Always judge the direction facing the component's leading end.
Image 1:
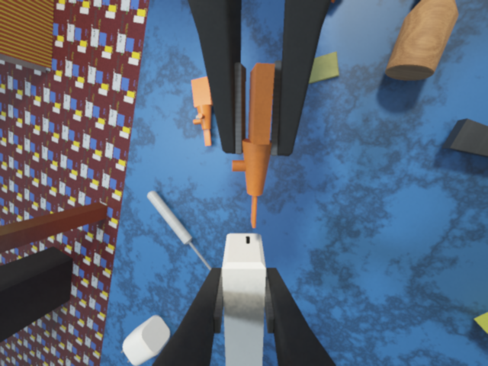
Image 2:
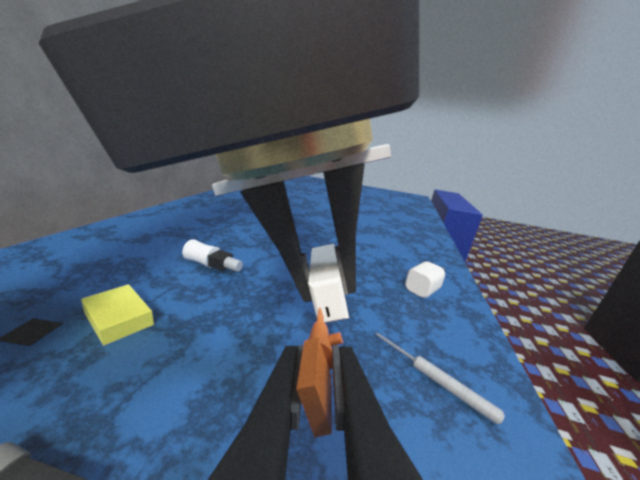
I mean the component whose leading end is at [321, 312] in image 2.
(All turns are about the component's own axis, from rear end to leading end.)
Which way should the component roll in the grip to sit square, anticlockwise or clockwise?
Anticlockwise

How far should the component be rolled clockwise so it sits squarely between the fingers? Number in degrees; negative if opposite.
-18
